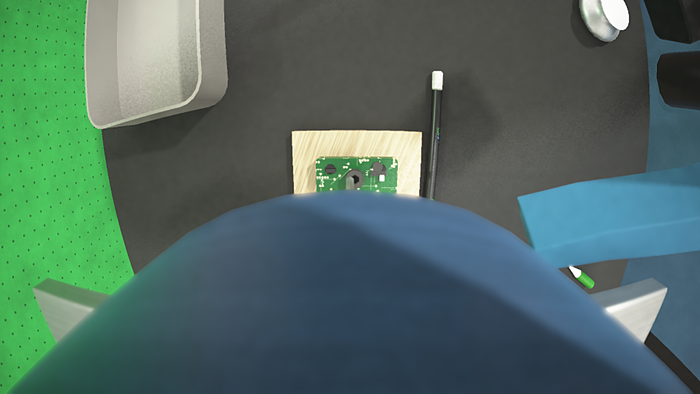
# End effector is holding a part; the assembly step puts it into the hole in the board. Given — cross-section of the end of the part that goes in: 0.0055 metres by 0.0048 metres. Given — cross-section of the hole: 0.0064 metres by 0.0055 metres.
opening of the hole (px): [354, 179]
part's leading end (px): [350, 180]
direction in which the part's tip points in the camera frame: [0.00, -0.25, 0.97]
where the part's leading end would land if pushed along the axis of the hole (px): [350, 177]
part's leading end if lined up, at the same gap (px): [354, 182]

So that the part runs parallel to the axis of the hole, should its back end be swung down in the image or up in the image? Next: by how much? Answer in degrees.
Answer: down, 1 degree

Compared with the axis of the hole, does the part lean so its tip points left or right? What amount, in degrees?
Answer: left, 1 degree

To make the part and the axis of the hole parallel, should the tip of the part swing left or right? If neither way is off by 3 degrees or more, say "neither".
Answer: neither

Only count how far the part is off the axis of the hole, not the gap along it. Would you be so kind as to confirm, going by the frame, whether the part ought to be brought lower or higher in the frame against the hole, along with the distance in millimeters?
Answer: Lower, 1.5 mm

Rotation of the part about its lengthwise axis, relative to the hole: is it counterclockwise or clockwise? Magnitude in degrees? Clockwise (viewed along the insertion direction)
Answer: Unclear from this view: somewhere between 24 degrees clockwise and 7 degrees counterclockwise. A closer look or another angle would help.
